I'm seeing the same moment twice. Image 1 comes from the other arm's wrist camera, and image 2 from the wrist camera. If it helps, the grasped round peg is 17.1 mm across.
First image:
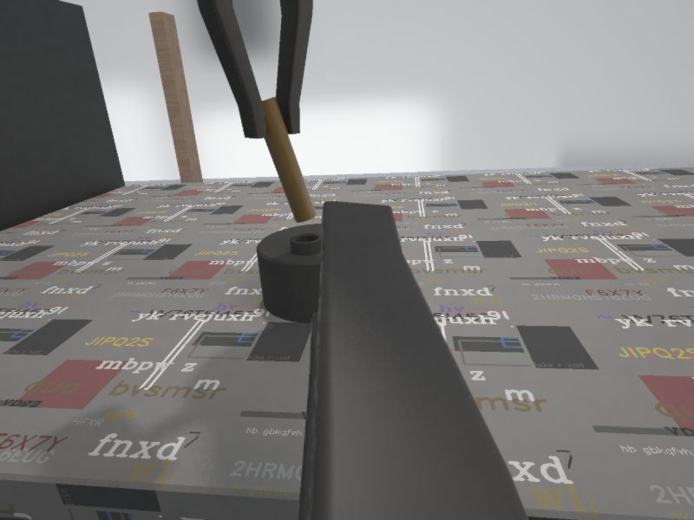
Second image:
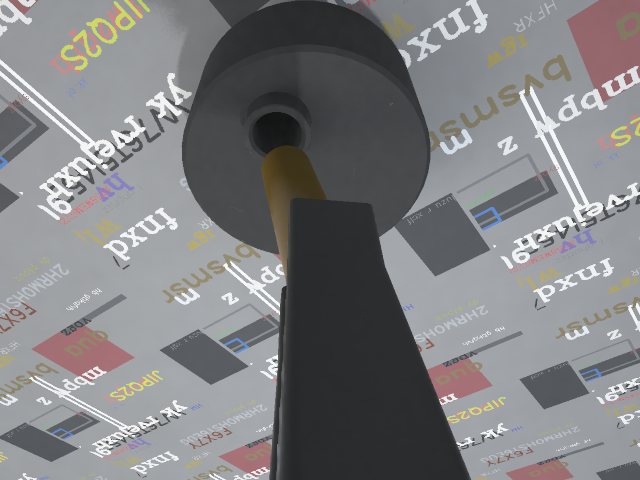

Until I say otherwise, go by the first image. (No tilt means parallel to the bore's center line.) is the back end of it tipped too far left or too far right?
left

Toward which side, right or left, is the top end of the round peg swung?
left

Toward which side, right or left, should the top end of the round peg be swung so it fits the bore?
right

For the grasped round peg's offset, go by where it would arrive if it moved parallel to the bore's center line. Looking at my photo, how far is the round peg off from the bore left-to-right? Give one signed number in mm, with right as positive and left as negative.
+1.4 mm

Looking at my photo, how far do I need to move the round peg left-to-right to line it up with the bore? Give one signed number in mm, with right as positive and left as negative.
-1.4 mm

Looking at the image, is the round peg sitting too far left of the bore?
No

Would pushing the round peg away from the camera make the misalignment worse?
Yes
